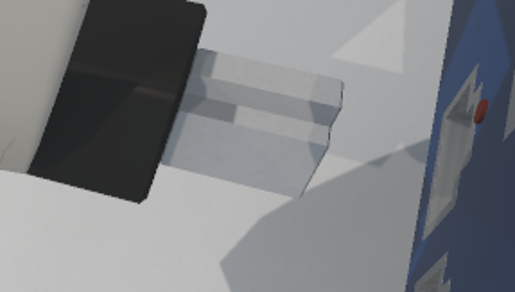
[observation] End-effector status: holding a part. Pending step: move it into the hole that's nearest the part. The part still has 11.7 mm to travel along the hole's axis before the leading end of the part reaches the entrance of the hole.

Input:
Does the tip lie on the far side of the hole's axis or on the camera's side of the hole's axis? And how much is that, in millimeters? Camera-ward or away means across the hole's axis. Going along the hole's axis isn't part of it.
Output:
Far side, 2 mm
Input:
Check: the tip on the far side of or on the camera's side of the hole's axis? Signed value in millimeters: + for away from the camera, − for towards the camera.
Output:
+2
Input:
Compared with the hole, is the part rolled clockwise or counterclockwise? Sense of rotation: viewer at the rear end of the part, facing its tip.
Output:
Counterclockwise
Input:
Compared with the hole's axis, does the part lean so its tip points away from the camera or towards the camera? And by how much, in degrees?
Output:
Away, 5 deg
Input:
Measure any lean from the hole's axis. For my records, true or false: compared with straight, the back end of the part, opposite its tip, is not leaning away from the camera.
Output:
True
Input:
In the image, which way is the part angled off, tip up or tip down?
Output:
Tip down
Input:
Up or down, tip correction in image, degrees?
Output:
Up 9°
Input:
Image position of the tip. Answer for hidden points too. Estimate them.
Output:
[318, 140]
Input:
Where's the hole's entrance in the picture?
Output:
[449, 156]
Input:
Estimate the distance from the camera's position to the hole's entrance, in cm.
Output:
9.5 cm
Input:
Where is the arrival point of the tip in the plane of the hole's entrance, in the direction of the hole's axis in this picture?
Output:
[445, 149]
